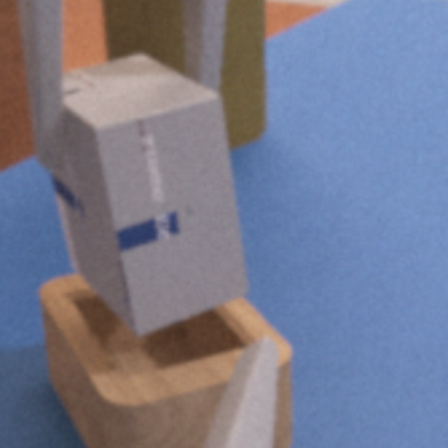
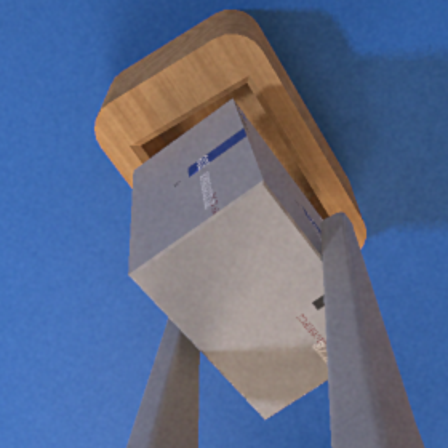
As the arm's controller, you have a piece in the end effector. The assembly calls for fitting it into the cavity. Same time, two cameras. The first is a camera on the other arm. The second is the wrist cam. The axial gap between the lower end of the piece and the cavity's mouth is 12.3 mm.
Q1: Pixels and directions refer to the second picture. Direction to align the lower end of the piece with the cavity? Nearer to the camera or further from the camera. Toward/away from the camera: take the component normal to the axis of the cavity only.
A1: further

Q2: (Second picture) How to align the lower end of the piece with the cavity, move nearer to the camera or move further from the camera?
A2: further

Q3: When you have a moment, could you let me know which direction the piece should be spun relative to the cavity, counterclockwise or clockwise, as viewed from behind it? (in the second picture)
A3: Clockwise

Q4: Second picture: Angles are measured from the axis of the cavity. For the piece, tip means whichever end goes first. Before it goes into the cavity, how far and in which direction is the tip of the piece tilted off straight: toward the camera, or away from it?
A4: 3° away from the camera

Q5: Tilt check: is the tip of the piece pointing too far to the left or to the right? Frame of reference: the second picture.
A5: left

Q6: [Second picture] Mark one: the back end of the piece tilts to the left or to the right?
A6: right

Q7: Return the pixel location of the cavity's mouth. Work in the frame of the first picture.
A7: (157, 317)

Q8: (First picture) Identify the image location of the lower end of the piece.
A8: (158, 282)

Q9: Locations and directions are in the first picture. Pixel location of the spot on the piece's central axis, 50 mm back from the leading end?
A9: (125, 109)

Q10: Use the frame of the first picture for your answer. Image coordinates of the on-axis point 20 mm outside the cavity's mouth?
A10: (152, 253)

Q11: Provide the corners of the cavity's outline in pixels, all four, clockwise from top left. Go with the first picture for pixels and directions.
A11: (71, 294), (183, 270), (249, 342), (125, 374)

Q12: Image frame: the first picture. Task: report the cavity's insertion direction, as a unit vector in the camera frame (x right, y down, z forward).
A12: [-0.04, 0.91, 0.41]

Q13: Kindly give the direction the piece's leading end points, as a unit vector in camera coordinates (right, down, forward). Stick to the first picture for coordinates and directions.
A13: [0.05, 0.89, 0.46]

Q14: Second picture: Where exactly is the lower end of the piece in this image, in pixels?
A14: (235, 200)

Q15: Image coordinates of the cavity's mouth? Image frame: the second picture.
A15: (240, 188)

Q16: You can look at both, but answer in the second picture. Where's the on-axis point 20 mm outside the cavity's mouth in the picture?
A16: (241, 221)

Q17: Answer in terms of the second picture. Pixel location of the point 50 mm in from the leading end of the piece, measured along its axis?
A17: (260, 296)

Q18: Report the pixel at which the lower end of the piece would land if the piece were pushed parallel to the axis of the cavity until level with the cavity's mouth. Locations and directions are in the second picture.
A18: (234, 181)

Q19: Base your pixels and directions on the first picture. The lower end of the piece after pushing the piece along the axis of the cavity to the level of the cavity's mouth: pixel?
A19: (160, 321)

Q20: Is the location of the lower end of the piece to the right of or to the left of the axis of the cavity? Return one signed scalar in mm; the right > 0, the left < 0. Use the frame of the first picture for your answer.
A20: +1

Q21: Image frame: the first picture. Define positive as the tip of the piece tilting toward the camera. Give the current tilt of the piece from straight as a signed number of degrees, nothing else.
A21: -2

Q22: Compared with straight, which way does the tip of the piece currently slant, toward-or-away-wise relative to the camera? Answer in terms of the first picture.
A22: Away from the camera
